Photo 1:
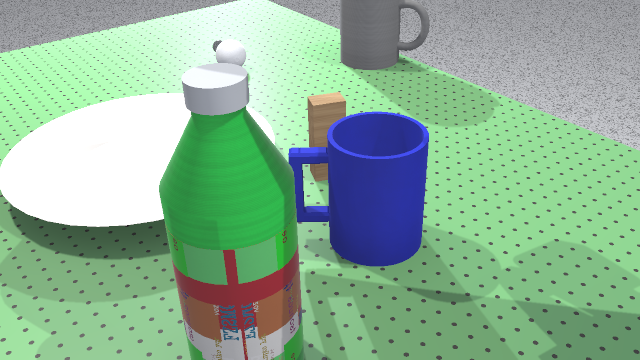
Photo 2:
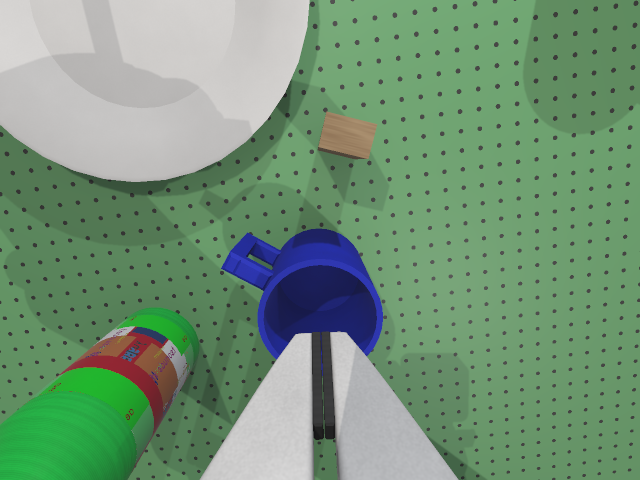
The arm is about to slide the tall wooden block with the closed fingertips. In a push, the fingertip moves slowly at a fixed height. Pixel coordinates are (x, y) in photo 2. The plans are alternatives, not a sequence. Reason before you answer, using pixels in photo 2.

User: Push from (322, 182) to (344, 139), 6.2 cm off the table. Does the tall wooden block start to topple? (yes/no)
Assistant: Center of mass: (342, 139)
The push is 6.2 cm up, and the edge of the base is 1.0 cm past the center of mass.
Tipping takes table friction over about 0.2, and most tables have more.
Answer: yes

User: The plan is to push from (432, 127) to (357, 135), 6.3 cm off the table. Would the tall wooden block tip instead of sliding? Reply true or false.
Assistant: Center of mass: (342, 139)
The push is 6.3 cm up, and the edge of the base is 1.6 cm past the center of mass.
Tipping takes table friction over about 0.3, and most tables have more.
Answer: true
